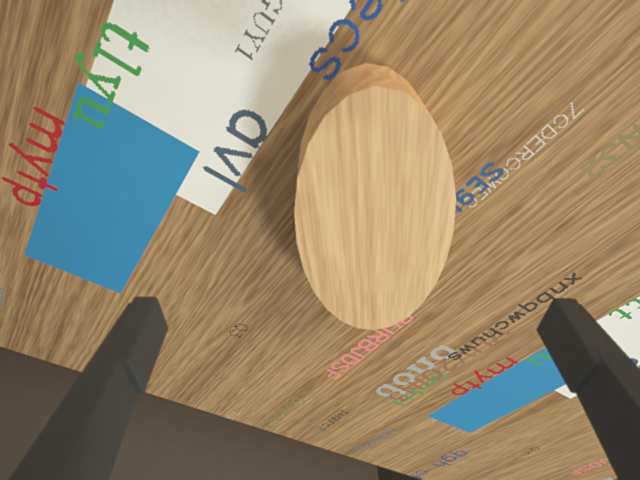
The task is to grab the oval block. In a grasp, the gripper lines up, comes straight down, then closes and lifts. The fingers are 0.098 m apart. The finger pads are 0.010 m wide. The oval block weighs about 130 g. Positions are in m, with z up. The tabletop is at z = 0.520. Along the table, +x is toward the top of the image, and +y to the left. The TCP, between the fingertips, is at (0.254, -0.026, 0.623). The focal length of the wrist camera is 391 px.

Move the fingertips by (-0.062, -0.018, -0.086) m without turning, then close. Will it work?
Yes.

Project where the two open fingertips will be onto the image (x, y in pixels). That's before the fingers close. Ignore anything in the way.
(276, 266) and (461, 267)

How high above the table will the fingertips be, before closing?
0.017 m

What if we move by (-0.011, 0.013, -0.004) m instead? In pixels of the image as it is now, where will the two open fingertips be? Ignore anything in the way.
(133, 326) and (478, 327)
